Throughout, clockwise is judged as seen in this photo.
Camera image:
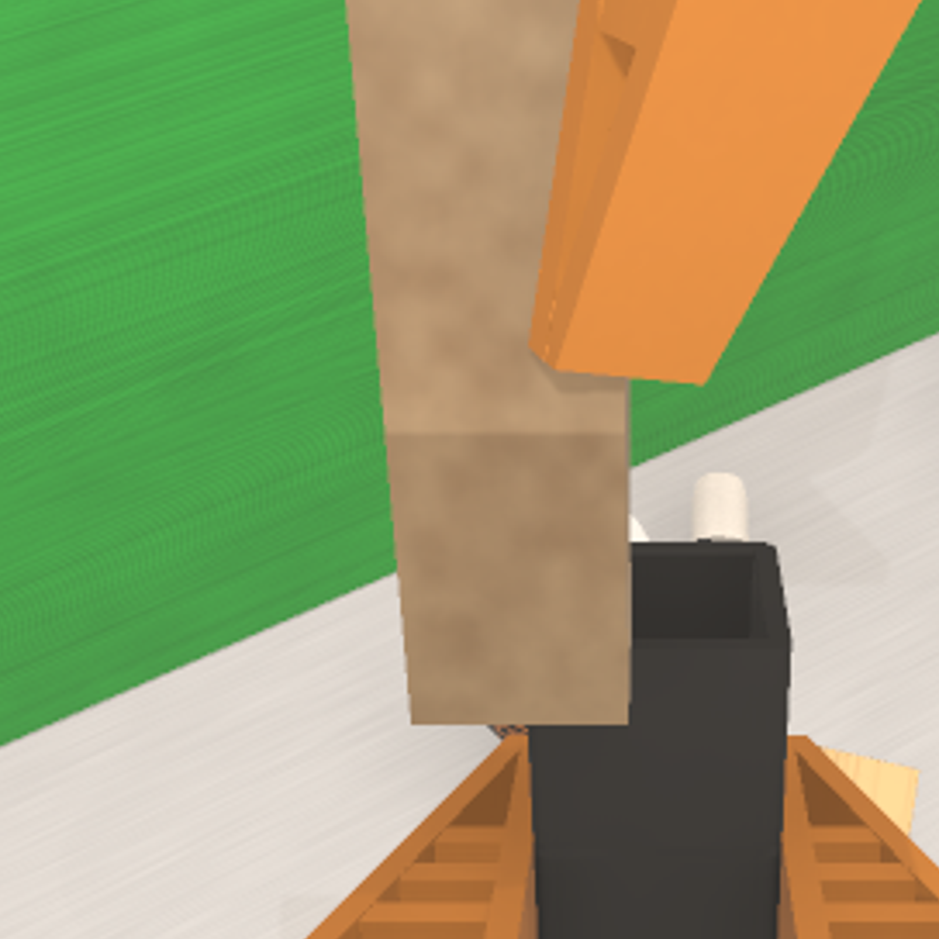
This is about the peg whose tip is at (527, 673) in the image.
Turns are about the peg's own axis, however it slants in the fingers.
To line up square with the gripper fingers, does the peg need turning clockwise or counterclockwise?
Counterclockwise

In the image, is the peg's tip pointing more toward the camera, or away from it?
Away

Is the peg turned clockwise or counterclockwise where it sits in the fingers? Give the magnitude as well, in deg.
Clockwise, 26°
